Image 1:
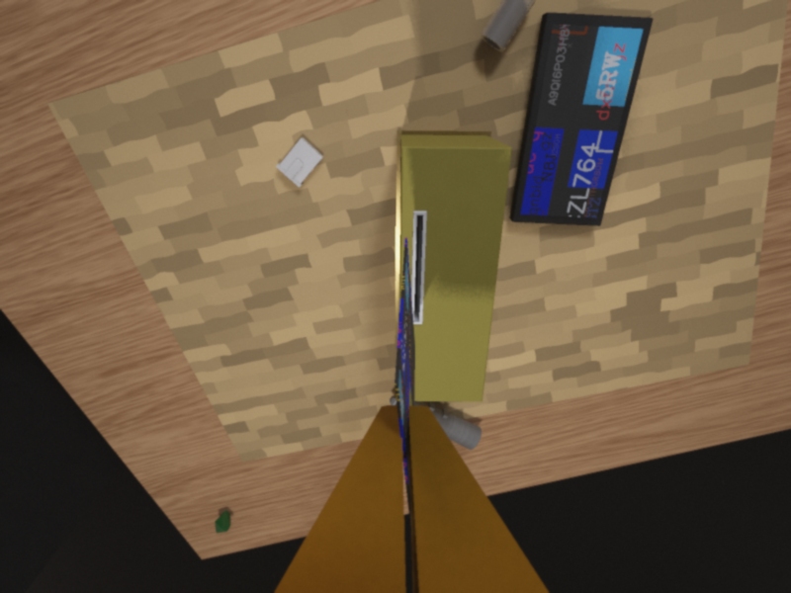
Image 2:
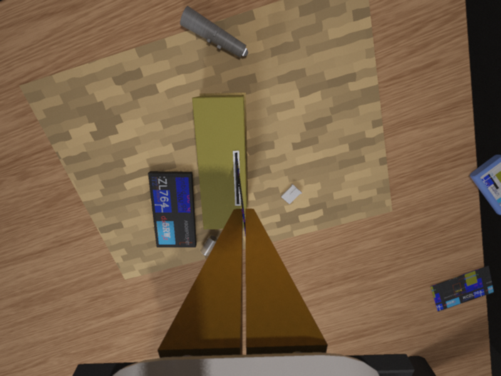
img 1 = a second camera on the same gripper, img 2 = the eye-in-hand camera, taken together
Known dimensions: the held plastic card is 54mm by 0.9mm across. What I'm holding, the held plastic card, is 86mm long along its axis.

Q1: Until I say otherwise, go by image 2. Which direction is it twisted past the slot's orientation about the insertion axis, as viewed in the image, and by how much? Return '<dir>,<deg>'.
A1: counterclockwise,5.1
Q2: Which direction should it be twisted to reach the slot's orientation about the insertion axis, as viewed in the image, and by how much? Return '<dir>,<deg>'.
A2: clockwise,5.1
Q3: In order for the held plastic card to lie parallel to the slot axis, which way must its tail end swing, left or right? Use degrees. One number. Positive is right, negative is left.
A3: -1.7
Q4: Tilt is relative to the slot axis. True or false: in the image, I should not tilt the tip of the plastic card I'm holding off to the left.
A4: True
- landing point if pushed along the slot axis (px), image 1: [409, 272]
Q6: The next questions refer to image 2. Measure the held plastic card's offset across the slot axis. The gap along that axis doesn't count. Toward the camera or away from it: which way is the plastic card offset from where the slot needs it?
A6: Toward
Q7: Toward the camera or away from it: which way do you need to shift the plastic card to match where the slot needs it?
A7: Away
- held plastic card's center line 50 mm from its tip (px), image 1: [407, 371]
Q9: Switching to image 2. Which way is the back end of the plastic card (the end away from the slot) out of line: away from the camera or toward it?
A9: Toward it
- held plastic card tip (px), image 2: [240, 187]
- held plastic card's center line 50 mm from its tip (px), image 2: [242, 204]
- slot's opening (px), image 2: [237, 179]
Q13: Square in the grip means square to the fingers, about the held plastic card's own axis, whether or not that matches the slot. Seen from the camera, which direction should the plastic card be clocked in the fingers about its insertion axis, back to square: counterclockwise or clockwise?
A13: clockwise
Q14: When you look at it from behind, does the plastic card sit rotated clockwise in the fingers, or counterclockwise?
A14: counterclockwise
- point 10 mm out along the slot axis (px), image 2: [236, 182]
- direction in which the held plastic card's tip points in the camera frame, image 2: [-0.06, -0.25, 0.97]
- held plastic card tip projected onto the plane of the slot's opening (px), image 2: [241, 178]
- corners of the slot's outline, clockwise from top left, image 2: [234, 152], [237, 152], [239, 204], [236, 204]
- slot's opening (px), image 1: [418, 271]
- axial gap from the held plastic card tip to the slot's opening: 2.64 cm
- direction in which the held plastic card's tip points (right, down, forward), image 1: [0.05, -0.51, 0.86]
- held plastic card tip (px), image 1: [410, 295]
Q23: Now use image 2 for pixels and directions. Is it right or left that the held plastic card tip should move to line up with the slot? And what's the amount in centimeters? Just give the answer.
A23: left, 0.43 cm
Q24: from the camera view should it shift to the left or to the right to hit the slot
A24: to the left
